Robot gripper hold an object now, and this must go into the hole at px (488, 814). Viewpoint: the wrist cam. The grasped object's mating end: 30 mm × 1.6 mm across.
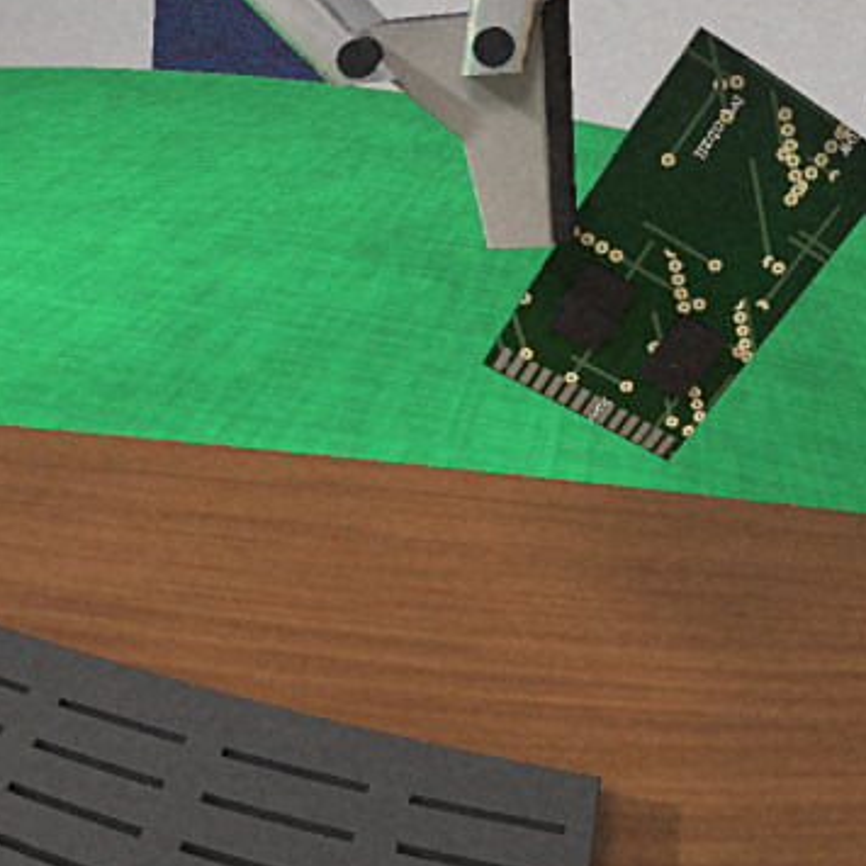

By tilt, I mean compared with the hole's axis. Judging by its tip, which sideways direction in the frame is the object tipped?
Left

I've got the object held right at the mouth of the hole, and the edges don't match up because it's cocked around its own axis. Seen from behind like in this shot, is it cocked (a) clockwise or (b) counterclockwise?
b

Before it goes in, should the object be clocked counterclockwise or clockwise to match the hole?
clockwise

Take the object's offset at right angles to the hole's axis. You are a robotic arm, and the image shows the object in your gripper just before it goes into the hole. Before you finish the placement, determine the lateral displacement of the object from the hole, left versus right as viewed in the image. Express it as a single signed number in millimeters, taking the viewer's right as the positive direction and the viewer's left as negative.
+1.8 mm

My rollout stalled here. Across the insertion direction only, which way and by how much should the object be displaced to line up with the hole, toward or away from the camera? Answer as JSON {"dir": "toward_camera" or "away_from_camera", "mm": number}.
{"dir": "toward_camera", "mm": 10.9}

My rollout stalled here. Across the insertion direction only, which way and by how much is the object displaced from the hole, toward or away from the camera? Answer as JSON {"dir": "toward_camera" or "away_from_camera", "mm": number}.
{"dir": "away_from_camera", "mm": 10.9}

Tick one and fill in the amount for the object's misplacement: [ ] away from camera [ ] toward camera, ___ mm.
Away from camera, 10.9 mm
